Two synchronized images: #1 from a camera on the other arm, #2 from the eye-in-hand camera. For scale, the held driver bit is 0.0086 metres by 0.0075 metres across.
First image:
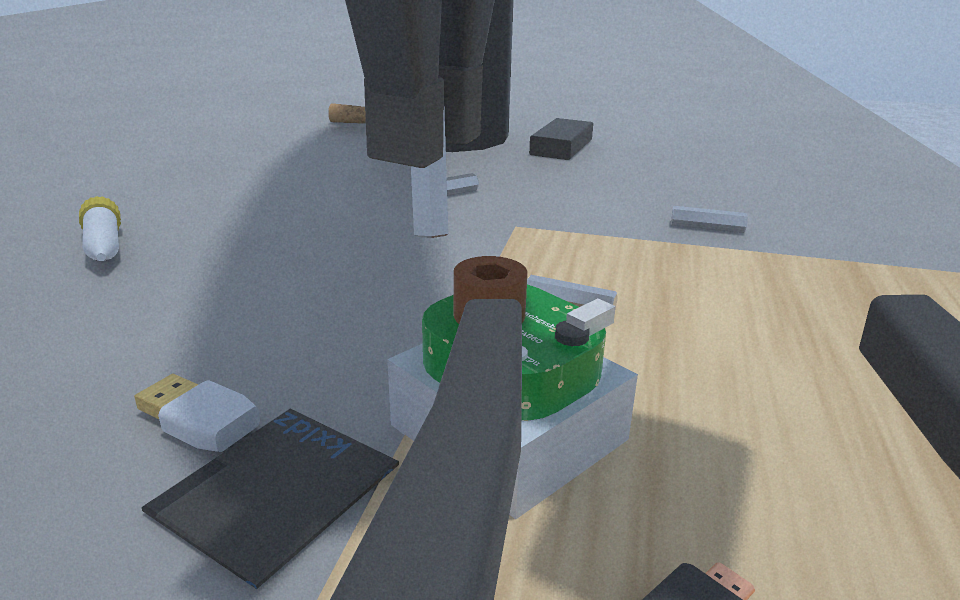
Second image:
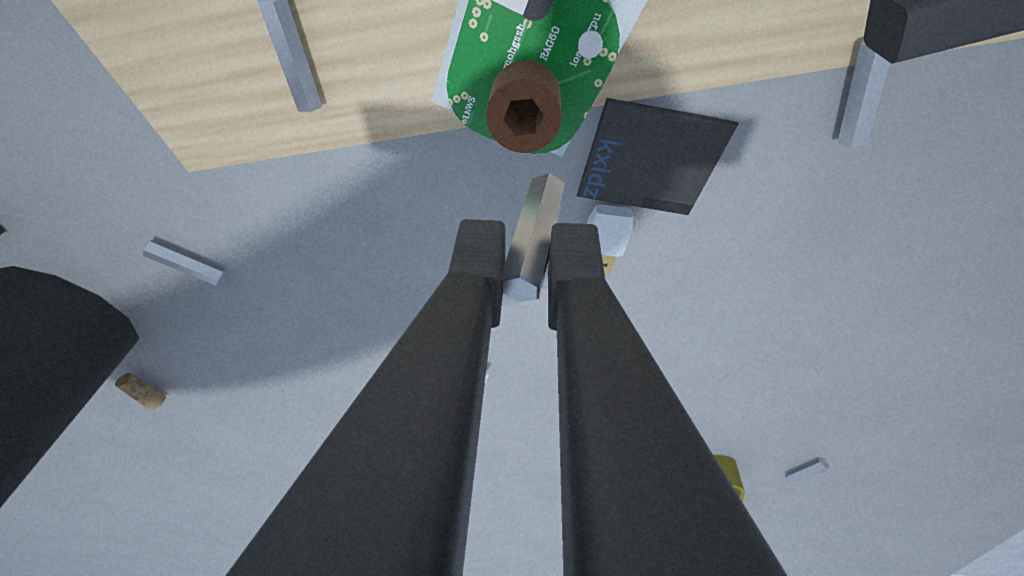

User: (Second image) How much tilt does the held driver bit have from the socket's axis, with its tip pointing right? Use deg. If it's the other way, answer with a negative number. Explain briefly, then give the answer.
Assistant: Tip at [548, 187]
30 mm back along its center line: [520, 288]
If it were straight, that would be at [547, 278]
The difference has a component of 26.7 px left
At about 5.46 px/mm, that's 26.7 / 5.46 = 4.9 mm
Its back end leans asin(4.9 / 30) = 9° that way, so its tip points right
Answer: 9

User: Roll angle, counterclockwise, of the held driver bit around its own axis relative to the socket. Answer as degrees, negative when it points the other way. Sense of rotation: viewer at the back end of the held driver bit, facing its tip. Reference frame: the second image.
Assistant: 22

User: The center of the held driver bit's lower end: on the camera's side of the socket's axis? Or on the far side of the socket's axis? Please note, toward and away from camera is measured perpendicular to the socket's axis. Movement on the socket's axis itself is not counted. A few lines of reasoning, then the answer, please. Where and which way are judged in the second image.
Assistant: The second image: tip at [548, 187], socket at [523, 118]
The first image: tip at [431, 234], socket at [490, 271]
Let g be the gap along the axis, d the offset away from the second image's camera, and s the offset to the right in the second image
s ≈ 6.4 mm
In the second image it looks 13.9 mm out along the axis: 0.41 g + 0.91 d - 0.07 s = 13.9
In the first image it looks 7.7 mm out along the axis: 0.9 g + 0.17 d - 0.39 s = 7.7
Solving: g = 9.1 mm, d = 11.7 mm
Answer: Far side

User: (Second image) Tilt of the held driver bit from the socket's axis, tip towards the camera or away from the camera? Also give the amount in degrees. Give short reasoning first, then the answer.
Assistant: Tip at [548, 187]
30 mm back along its center line: [520, 288]
If it were straight, that would be at [547, 278]
The difference has a component of 13.3 px away from the camera
At about 3.86 px/mm, that's 13.3 / 3.86 = 3.4 mm
Its back end leans asin(3.4 / 30) = 7° that way, so its tip points towards the camera
Answer: 7° towards
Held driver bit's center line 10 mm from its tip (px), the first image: [429, 189]
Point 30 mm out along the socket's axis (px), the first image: [493, 140]
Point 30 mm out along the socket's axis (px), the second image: [515, 193]
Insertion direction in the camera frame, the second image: [0.06, -0.71, 0.70]
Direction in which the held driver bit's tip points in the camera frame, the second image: [0.23, -0.77, 0.60]
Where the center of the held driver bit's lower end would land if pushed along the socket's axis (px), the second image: [548, 166]
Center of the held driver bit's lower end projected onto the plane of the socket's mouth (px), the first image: [431, 272]

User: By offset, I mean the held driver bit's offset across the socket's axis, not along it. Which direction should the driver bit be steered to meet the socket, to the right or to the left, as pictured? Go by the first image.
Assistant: It should be steered to the right.

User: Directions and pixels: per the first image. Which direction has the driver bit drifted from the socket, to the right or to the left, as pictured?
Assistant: It has drifted to the left.
